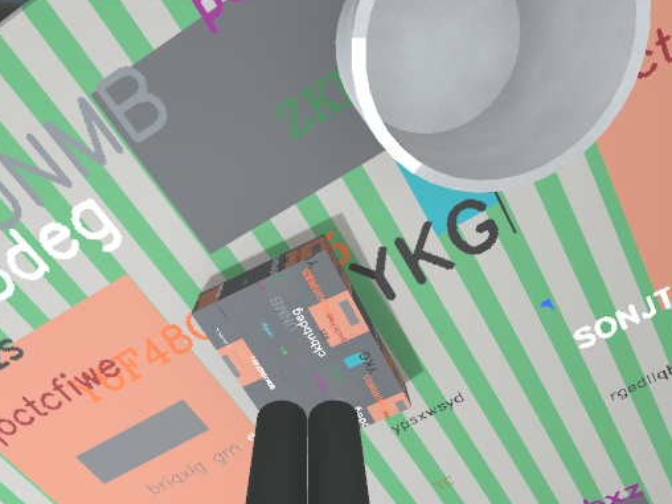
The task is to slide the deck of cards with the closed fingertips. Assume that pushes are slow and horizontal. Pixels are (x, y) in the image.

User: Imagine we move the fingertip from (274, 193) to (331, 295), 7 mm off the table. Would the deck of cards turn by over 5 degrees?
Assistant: Yes
